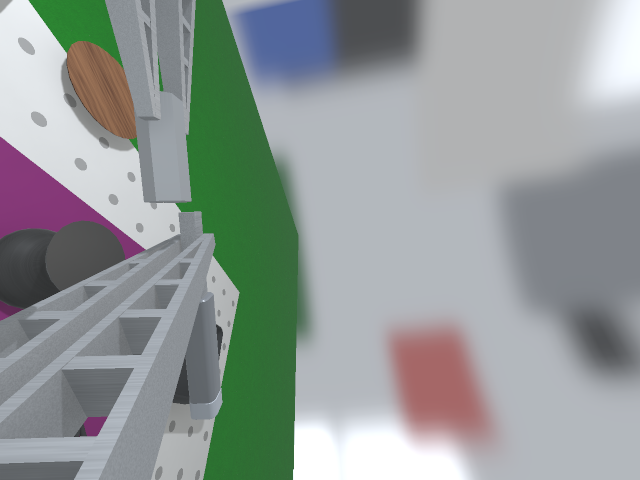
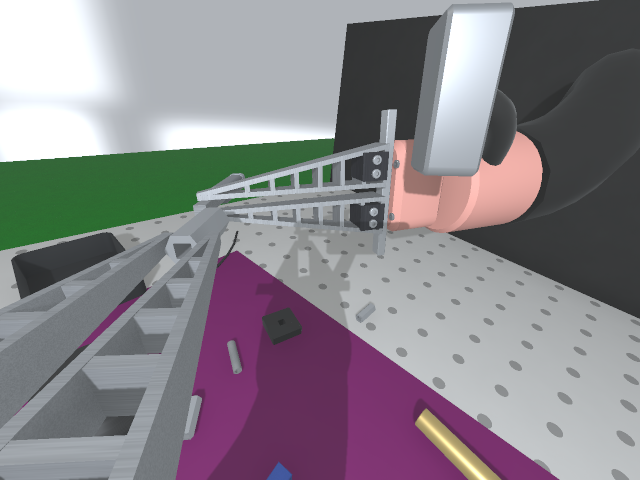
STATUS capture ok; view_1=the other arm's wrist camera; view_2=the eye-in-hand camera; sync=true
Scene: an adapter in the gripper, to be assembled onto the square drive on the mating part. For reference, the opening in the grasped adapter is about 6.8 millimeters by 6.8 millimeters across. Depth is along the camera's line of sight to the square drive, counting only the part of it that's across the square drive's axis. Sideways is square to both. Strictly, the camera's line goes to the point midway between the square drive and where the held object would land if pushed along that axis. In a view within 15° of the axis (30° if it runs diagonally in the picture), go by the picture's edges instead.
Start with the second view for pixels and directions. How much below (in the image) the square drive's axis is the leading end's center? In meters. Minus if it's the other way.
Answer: +0.0035
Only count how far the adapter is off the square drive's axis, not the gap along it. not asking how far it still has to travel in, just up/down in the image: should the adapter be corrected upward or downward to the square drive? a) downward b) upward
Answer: b
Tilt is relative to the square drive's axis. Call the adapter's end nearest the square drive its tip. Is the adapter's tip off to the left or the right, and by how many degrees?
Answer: The right, 3°
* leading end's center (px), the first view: (168, 202)
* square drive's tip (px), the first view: (190, 212)
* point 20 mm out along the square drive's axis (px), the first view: (185, 159)
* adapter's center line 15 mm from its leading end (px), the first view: (164, 159)
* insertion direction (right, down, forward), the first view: [0.01, 0.99, 0.16]
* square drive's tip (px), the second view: (200, 211)
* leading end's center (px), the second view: (215, 219)
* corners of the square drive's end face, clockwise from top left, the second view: (192, 205), (205, 205), (207, 216), (195, 217)
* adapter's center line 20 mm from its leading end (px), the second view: (199, 235)
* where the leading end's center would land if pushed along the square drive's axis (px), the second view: (217, 217)
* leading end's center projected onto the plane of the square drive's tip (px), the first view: (169, 213)
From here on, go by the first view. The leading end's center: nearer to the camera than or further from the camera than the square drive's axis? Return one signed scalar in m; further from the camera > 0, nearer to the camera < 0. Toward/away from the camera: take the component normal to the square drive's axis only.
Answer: -0.0057
